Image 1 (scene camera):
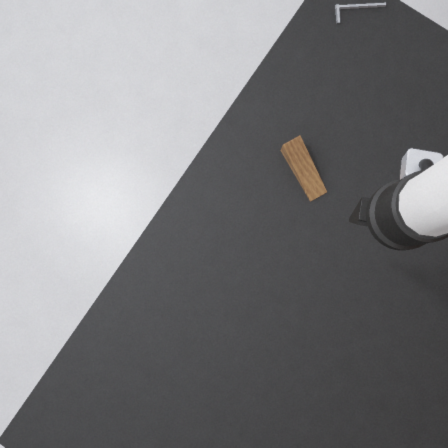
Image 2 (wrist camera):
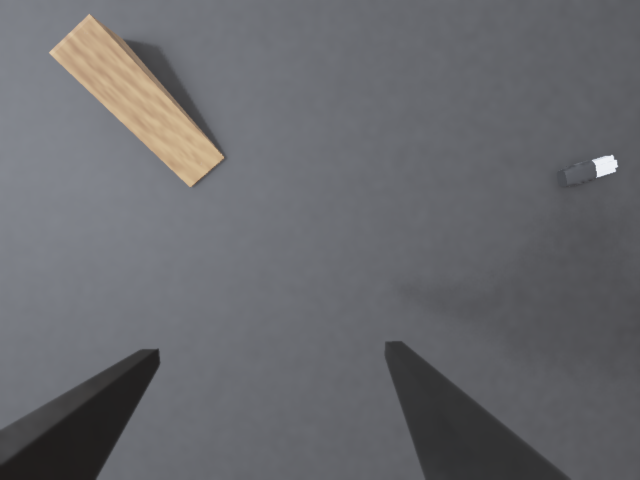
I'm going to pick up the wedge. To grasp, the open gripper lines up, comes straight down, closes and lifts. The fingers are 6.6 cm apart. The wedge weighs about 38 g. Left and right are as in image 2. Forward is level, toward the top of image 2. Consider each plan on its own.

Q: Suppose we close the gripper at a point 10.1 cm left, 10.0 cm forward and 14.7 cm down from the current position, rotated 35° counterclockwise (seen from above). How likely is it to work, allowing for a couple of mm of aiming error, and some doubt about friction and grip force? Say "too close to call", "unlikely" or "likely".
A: likely

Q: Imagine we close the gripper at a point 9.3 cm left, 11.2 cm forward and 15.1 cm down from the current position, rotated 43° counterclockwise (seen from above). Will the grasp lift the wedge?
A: Yes.

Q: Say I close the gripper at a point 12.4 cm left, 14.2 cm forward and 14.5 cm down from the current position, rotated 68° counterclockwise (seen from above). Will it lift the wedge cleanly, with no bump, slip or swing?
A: No

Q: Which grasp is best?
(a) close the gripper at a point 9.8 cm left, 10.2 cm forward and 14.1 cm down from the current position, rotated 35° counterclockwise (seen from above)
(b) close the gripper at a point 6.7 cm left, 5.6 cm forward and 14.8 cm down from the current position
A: (a)

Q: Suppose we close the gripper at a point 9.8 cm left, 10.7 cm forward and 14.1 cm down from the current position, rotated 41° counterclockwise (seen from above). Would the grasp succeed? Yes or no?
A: Yes

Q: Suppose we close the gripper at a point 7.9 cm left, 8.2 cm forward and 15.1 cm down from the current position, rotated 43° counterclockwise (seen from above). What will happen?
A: It's held firmly, and lifts cleanly.

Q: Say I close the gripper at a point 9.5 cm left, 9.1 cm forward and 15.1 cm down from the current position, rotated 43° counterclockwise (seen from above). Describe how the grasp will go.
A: It's held firmly, and lifts cleanly.
